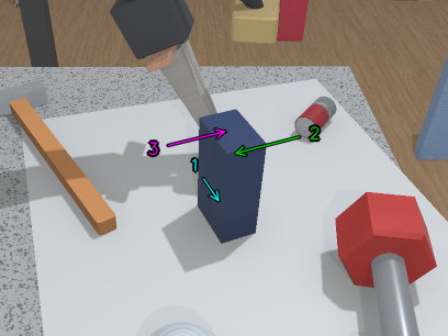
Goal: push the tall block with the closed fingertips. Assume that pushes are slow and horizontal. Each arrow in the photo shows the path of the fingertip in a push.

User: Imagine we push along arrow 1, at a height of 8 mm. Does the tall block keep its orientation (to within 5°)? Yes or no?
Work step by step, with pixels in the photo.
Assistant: The push goes from (203, 178) to (218, 200).
In the photo, it goes mostly down.
The center of mass is at (228, 177). Projected to the push's height, it's at (226, 212).
The push's line passes through the center of mass.
Pushing down, through the center of mass, slides it with almost no turn.
Answer: Yes
